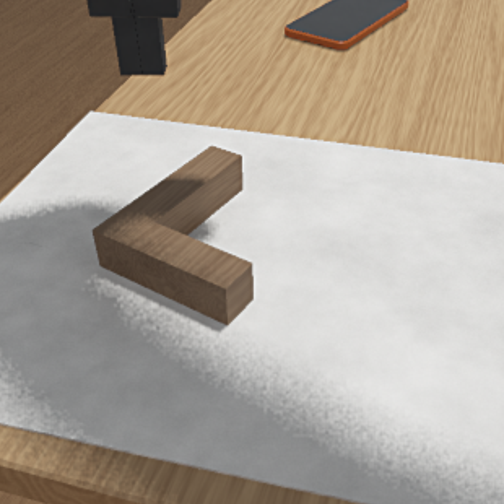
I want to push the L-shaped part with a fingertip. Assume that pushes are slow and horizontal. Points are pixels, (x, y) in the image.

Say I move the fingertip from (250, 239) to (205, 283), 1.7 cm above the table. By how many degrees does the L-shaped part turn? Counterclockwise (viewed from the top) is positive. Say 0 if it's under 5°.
-23
